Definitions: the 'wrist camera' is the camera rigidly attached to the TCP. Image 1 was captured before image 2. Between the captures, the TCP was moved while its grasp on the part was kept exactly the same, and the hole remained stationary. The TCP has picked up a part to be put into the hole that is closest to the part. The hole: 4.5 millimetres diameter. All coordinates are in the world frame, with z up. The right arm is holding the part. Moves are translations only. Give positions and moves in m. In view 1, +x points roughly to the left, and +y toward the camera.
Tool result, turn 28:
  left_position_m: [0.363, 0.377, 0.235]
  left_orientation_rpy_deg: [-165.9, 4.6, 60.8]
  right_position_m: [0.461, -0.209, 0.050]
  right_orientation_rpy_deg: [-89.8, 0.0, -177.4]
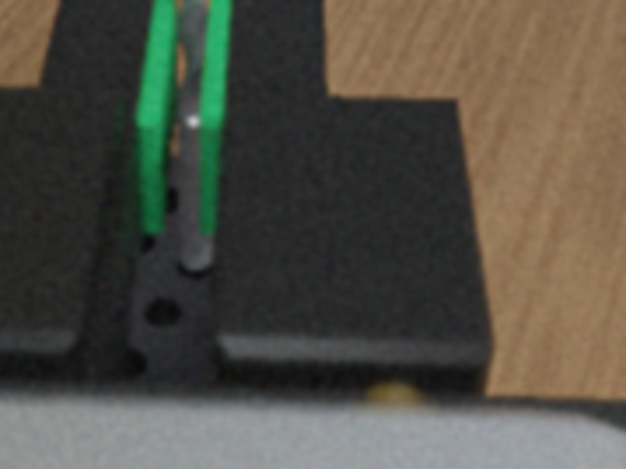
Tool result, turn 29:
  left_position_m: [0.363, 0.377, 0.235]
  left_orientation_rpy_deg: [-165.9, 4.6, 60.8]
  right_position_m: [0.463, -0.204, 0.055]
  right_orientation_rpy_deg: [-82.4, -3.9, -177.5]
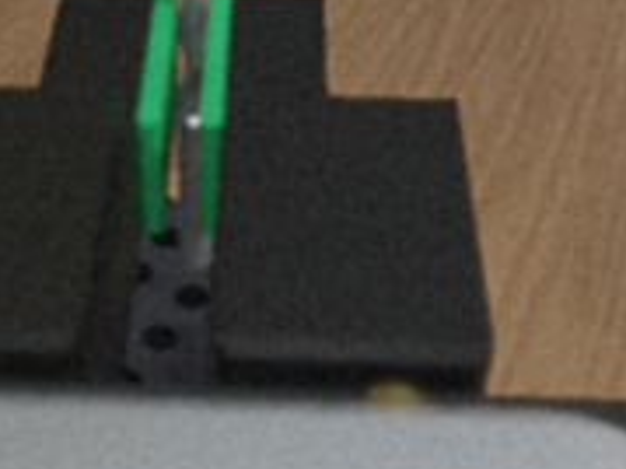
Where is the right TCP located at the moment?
[0.463, -0.204, 0.055]

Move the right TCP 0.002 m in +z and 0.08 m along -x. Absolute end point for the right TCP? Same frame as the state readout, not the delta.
[0.383, -0.204, 0.057]
